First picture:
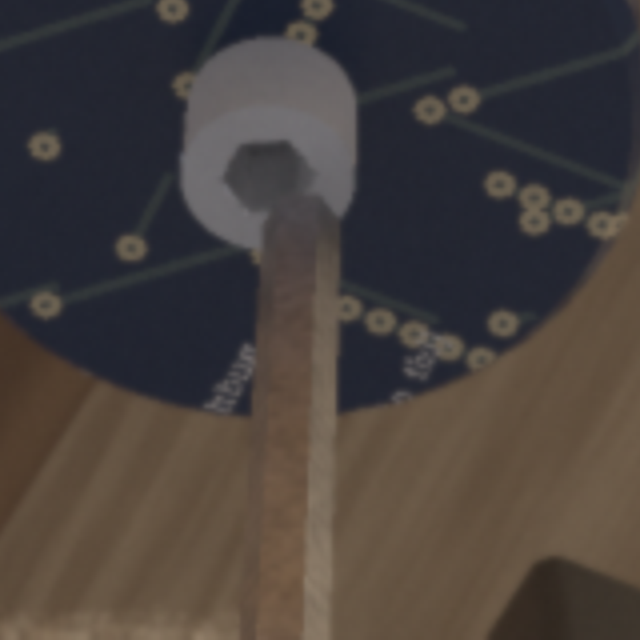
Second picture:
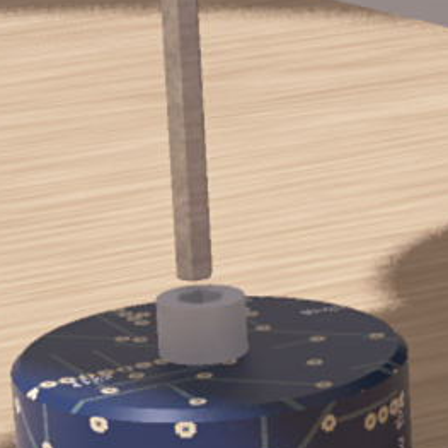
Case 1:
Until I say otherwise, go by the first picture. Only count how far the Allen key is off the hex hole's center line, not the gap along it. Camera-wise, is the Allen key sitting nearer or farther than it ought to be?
farther
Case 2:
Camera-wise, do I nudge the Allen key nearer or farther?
nearer
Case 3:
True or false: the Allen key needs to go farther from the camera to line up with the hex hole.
False
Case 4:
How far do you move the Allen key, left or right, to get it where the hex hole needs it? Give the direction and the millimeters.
1.9 mm left
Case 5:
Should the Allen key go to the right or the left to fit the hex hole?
It should go to the left.
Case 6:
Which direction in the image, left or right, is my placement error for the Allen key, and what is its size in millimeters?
Right, 1.9 mm
